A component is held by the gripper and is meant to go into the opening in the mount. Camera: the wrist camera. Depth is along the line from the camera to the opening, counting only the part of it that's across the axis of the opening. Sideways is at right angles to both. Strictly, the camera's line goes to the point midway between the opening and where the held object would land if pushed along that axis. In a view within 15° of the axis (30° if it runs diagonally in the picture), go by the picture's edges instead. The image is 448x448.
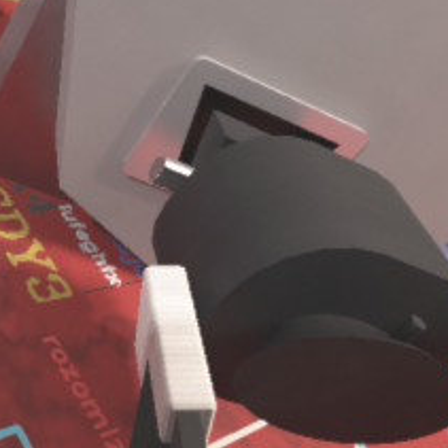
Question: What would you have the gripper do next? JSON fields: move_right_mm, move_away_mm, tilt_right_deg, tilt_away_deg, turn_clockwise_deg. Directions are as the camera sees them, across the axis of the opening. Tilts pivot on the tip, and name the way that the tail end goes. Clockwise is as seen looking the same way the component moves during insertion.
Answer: {"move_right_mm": 1.0, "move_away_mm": 3.6, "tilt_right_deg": -1, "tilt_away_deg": -2, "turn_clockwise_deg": -2}

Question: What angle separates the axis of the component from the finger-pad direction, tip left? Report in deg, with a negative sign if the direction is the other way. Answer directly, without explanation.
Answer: 4
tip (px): [245, 168]
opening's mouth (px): [244, 154]
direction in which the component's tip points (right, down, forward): [-0.07, -0.63, 0.77]
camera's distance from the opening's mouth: 17.2 cm
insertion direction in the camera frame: [-0.03, -0.62, 0.78]
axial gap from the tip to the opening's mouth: 9.3 mm
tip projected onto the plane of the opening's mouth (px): [235, 145]
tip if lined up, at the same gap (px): [254, 177]
